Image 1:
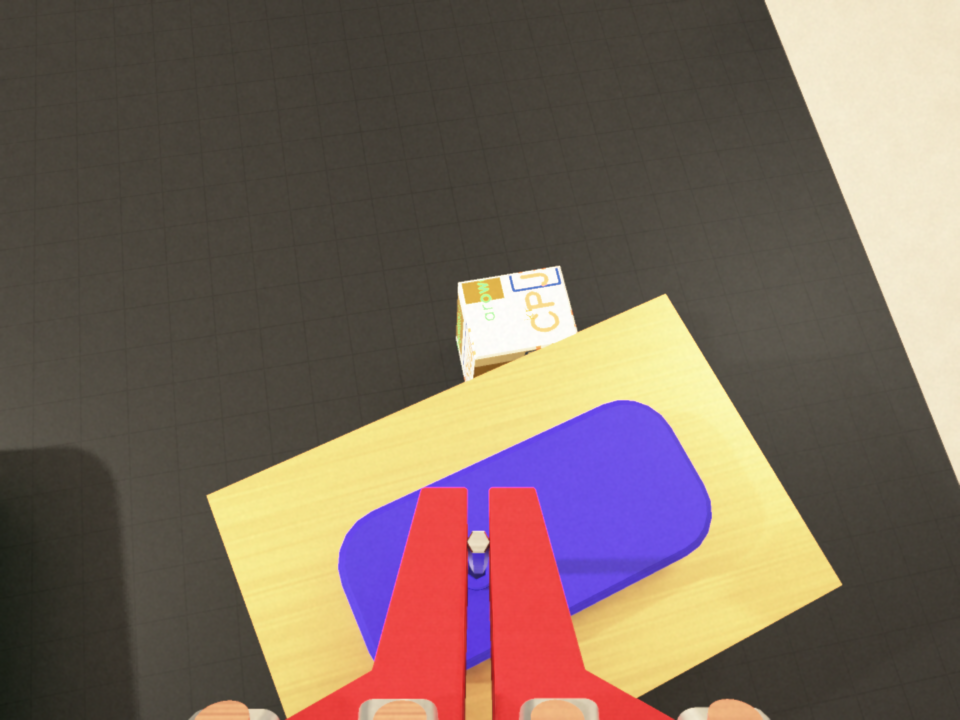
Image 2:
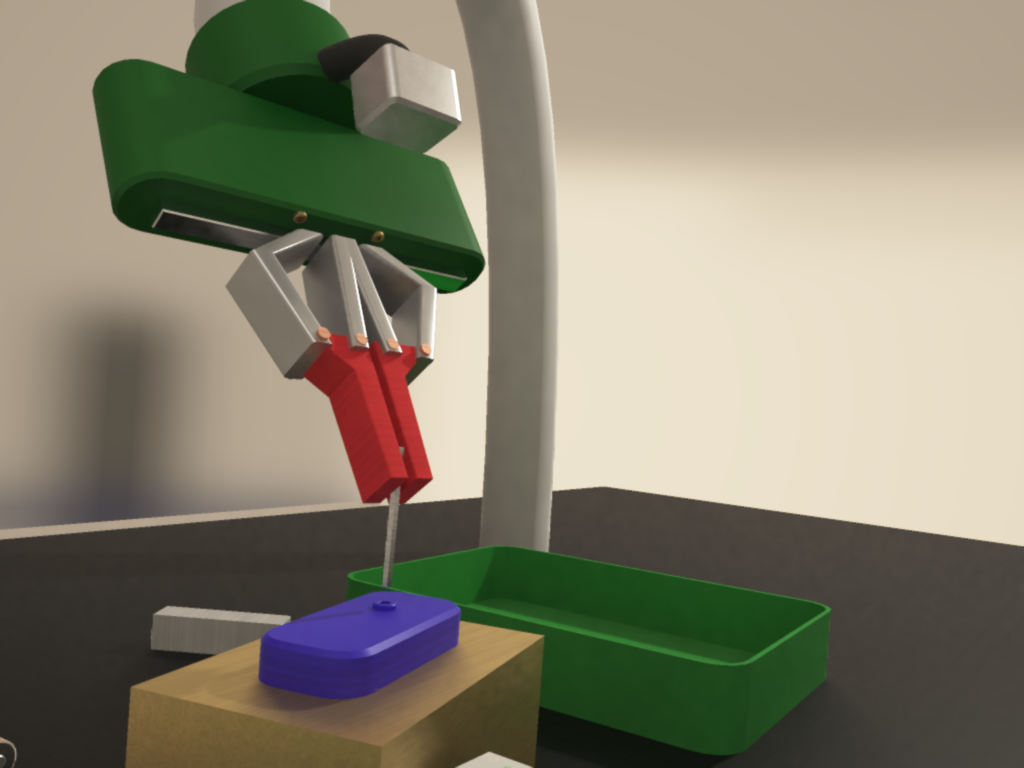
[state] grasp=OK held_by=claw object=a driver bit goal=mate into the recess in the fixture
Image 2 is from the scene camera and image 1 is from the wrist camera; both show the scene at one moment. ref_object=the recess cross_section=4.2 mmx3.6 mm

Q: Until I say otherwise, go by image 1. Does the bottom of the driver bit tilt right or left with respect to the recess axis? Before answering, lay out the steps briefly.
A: Bottom at (478, 565)
30 mm back along its center line: (478, 552)
If it were straight, that would be at (486, 547)
The difference has a component of 8.1 px left
At about 6.4 px/mm, that's 8.1 / 6.4 = 1.3 mm
Its rear end leans asin(1.3 / 30) = 2° that way, so its bottom points right
So: right

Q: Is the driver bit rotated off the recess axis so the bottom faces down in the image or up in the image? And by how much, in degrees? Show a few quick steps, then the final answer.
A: Bottom at (478, 565)
30 mm back along its center line: (478, 552)
If it were straight, that would be at (486, 547)
The difference has a component of 4.2 px down in the image
At about 6.56 px/mm, that's 4.2 / 6.56 = 0.6 mm
Its rear end leans asin(0.6 / 30) = 1° that way, so its bottom points up in the image
So: up, 1 deg
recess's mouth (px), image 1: (477, 568)
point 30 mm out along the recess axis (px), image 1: (484, 552)
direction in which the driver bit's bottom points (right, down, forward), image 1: [0.00, 0.32, 0.95]
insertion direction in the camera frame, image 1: [-0.04, 0.34, 0.94]
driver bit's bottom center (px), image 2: (386, 586)
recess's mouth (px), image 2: (384, 602)
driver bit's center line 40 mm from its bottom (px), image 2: (397, 465)
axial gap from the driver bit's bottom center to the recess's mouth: 5.4 mm
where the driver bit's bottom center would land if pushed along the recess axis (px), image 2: (385, 602)
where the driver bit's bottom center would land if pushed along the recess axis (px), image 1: (477, 567)

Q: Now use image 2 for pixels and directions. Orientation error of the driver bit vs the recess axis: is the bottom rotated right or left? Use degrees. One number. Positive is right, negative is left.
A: -1

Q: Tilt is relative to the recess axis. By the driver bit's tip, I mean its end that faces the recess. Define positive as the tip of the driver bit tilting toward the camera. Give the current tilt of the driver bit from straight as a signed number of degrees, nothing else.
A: 2

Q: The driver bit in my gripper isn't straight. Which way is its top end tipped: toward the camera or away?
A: Away from the camera.
